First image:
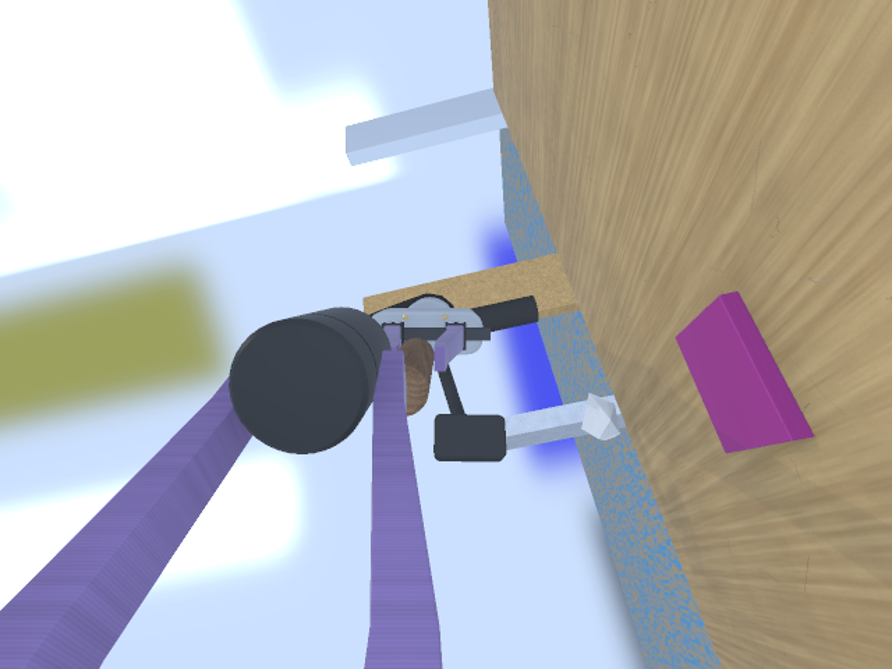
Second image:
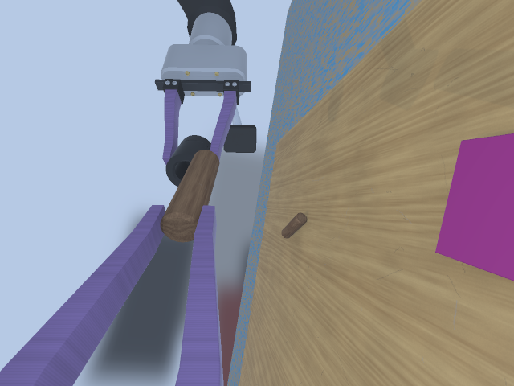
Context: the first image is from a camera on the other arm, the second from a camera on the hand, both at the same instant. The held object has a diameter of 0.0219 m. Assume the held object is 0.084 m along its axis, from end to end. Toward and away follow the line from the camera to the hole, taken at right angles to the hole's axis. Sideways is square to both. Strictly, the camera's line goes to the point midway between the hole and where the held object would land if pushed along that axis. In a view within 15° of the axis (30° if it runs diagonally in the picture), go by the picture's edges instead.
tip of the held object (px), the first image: [401, 392]
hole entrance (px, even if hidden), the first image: [343, 355]
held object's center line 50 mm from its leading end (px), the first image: [412, 366]
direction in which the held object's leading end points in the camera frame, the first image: [0.00, 0.13, -0.99]
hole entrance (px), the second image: [186, 173]
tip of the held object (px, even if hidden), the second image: [206, 160]
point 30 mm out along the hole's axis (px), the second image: [177, 191]
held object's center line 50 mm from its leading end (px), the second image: [193, 194]
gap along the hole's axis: 8.2 mm
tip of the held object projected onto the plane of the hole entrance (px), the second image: [208, 156]
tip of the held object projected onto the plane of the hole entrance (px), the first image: [399, 398]

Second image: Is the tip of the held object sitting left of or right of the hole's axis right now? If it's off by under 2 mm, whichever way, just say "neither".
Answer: right

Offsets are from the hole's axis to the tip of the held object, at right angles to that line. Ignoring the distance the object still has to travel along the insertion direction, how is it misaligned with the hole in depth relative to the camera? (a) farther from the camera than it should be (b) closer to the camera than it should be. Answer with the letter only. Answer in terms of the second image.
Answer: b

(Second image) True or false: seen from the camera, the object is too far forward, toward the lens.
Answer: True

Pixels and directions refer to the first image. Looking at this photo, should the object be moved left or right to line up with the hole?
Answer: It should be moved left.

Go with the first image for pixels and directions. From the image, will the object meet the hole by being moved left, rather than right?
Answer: Yes

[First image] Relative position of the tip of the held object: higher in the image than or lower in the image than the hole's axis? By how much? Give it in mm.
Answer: lower, 16.7 mm
